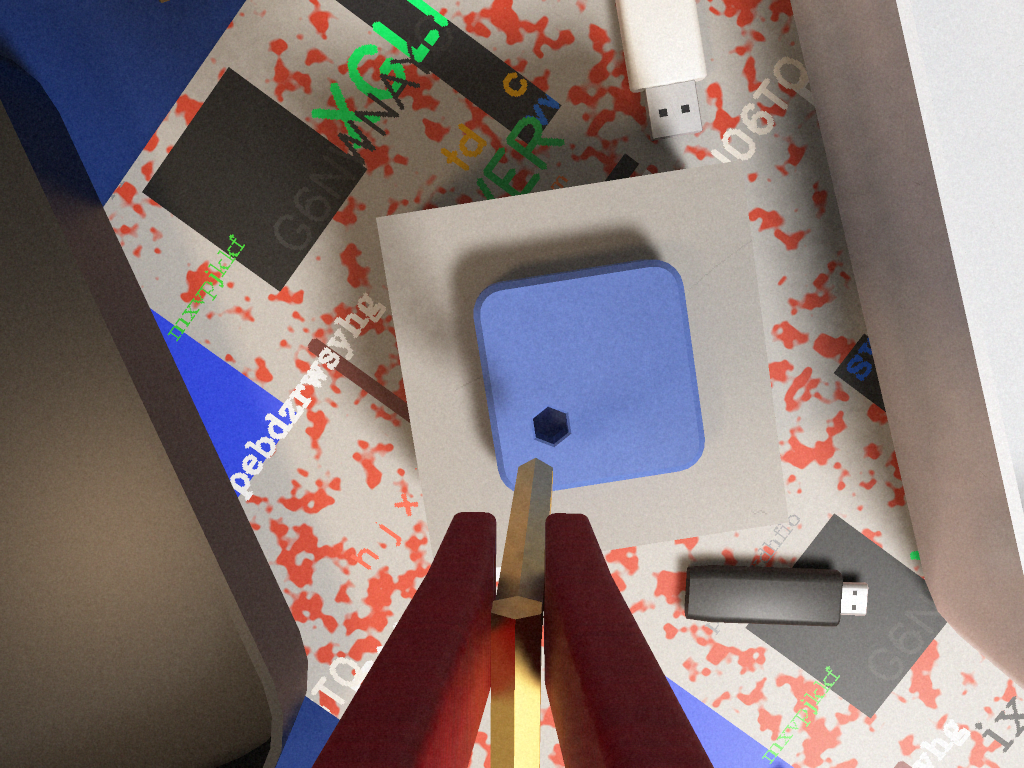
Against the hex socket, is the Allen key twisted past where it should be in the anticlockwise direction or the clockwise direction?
clockwise
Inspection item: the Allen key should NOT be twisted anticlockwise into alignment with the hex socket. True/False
False
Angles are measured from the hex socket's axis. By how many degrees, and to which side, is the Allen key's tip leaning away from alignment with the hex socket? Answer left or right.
3.8 degrees, right
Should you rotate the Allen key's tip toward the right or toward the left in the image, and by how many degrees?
Toward the left, 3.8°
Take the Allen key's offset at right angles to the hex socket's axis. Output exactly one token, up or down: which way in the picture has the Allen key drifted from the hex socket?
down
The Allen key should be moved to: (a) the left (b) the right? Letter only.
b
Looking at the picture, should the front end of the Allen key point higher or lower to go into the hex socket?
lower
